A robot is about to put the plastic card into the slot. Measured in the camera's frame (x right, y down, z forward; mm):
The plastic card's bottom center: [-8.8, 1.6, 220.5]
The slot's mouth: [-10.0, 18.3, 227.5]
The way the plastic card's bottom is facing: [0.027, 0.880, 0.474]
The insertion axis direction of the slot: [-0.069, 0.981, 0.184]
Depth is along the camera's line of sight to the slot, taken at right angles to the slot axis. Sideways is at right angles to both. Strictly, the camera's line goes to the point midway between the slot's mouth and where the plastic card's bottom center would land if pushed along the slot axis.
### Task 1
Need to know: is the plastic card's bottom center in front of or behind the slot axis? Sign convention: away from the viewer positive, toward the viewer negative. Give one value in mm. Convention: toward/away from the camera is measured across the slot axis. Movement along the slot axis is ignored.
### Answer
-3.8
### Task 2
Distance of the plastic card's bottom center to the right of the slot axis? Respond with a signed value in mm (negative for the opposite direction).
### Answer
-0.2
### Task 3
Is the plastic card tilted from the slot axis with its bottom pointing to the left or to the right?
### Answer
Right
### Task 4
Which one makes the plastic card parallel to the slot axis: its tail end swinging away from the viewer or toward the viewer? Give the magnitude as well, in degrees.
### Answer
Away, 17.6°
